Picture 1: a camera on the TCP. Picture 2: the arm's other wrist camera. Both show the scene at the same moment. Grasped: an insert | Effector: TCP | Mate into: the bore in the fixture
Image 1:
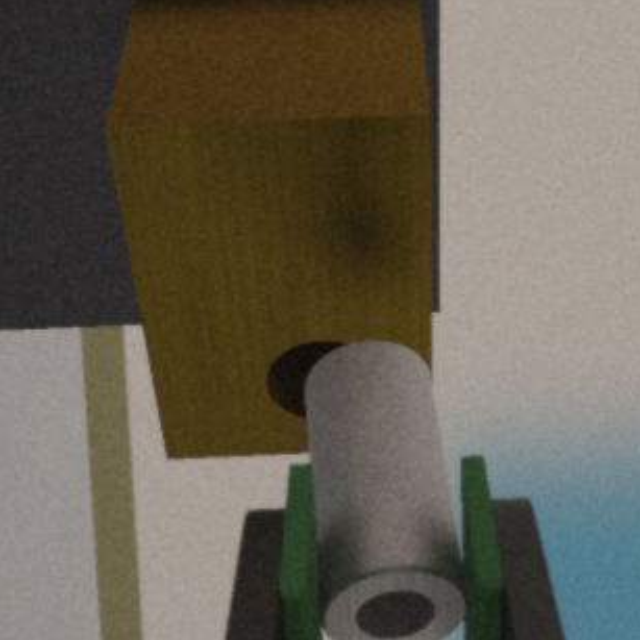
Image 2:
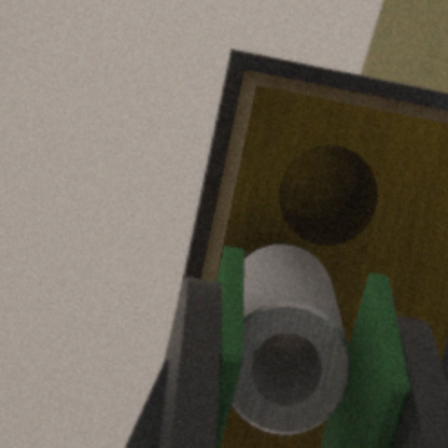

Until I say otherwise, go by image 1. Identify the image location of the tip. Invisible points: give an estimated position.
(368, 385)
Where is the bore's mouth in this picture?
(324, 381)
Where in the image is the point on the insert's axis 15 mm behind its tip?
(381, 497)
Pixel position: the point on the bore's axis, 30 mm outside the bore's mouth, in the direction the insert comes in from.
(321, 597)
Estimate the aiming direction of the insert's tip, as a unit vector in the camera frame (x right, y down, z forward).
[-0.11, -0.57, 0.82]
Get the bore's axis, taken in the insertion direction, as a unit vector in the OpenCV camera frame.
[-0.04, -0.57, 0.82]
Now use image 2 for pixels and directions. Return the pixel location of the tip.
(280, 298)
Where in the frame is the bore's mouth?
(328, 195)
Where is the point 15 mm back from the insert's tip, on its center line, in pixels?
(283, 332)
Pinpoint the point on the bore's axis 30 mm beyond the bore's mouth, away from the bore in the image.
(362, 243)
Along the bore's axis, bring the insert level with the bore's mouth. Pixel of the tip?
(272, 274)
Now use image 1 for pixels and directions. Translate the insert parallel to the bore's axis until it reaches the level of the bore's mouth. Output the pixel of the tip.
(366, 307)
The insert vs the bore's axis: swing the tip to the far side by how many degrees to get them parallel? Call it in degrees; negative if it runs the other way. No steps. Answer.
0
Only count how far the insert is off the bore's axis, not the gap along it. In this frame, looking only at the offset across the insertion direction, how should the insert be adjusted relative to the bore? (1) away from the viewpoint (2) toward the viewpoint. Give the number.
1
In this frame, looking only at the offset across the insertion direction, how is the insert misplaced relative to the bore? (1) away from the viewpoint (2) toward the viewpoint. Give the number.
2
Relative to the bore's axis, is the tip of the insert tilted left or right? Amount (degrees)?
left, 4°
